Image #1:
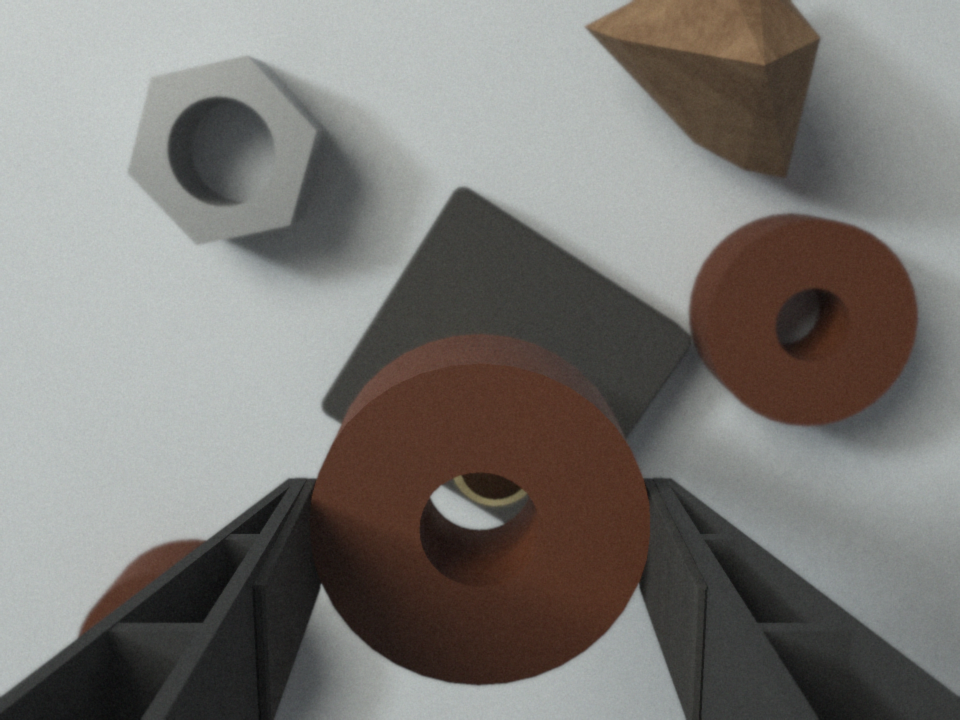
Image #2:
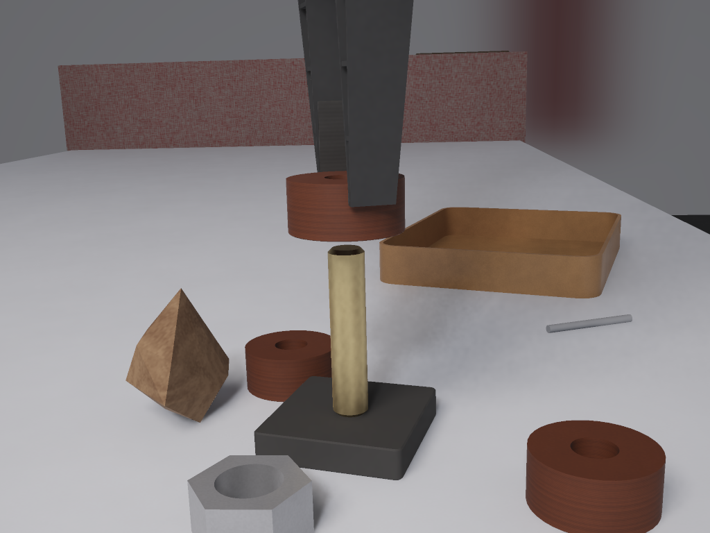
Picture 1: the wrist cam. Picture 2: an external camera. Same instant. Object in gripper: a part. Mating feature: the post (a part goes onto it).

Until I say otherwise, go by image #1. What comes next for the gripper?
Shift the part 2 mm right. Then slide it straight on.
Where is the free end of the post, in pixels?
(495, 465)
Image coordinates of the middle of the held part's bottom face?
(479, 479)
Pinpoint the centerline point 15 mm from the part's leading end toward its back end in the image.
(479, 519)
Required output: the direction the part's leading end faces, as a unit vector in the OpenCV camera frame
[0.00, -0.21, 0.98]
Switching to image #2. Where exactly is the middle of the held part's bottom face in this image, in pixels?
(346, 230)
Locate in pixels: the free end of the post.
(345, 247)
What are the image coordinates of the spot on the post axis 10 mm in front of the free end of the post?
(345, 219)
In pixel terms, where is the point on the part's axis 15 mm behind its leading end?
(345, 187)
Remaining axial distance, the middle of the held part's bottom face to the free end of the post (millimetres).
6 mm
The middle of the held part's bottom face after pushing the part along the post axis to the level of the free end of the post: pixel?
(347, 248)
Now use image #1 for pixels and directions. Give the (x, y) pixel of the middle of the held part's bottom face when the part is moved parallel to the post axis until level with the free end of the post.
(479, 465)
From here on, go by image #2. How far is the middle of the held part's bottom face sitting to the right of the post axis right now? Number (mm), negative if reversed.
0
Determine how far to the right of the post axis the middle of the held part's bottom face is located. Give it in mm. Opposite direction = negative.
0
